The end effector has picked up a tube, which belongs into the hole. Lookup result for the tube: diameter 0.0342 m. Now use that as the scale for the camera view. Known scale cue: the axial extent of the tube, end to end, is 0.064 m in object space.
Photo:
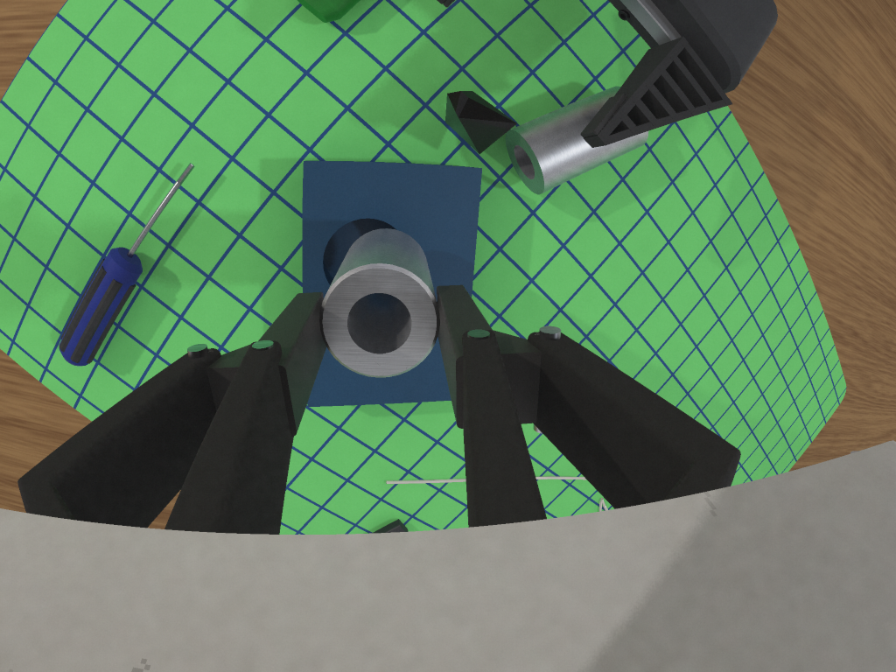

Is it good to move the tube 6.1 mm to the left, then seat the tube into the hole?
No. Swing the tube's back end 9 degrees to the right, pivoting on its tip. Then make that move, and guide it straight in.
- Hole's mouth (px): (366, 261)
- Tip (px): (385, 270)
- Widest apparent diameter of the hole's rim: 87 px
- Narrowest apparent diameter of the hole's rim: 84 px
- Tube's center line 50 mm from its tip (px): (381, 308)
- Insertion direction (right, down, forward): [-0.25, -0.35, 0.90]
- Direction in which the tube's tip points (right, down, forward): [-0.10, -0.36, 0.93]
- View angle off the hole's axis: 13 degrees
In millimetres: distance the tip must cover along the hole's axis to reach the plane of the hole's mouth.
Can't tell exactly from nearly end-on: about 9 to 31 mm. A look from the side would settle it.
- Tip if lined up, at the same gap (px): (370, 271)
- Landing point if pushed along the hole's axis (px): (380, 261)
